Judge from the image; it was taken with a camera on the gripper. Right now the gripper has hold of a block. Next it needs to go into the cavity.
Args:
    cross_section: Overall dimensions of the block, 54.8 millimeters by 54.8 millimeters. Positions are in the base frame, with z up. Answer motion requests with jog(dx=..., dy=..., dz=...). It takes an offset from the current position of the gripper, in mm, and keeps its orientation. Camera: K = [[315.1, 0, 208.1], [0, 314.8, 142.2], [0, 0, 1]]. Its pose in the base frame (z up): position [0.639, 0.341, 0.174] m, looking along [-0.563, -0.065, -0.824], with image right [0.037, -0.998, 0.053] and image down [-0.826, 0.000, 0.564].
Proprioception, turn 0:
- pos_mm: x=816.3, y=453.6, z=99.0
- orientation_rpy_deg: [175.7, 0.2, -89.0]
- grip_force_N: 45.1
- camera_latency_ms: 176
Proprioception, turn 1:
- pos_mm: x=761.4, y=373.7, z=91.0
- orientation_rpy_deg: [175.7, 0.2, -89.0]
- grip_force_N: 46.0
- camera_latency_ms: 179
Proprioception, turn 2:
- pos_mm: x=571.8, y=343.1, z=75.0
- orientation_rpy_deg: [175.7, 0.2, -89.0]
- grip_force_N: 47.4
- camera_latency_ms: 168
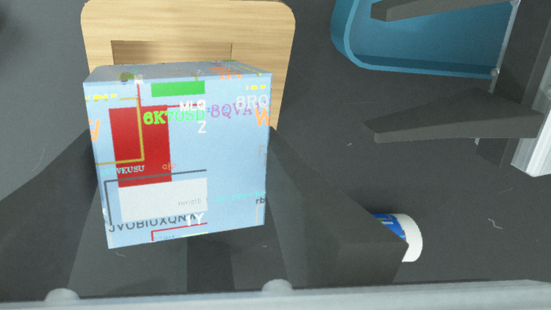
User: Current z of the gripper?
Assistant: 75.0
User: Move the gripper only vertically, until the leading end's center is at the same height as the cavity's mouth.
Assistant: jog(dx=0.0, dy=0.0, dz=-28.6)
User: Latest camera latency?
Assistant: 168 ms
